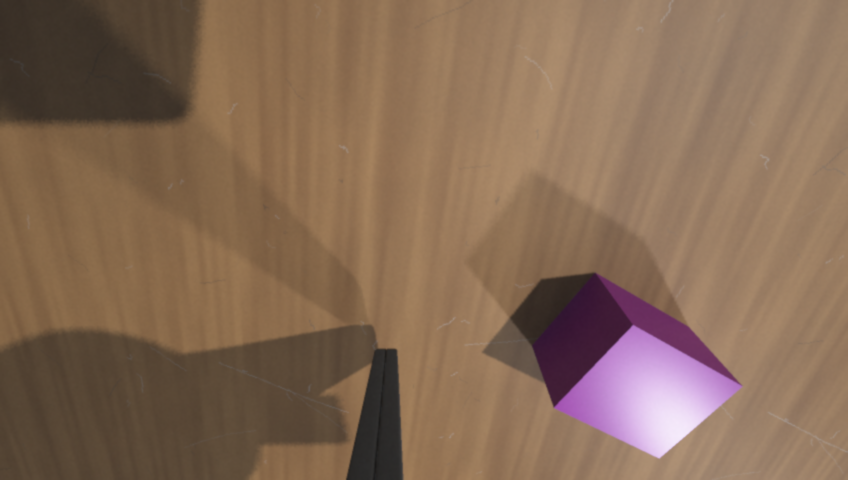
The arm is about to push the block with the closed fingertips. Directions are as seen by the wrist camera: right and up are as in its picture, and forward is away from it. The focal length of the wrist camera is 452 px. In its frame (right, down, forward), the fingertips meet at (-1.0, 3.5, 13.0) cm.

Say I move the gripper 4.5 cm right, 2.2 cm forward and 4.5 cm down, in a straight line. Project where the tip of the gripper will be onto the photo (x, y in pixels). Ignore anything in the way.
(527, 478)

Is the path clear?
Yes
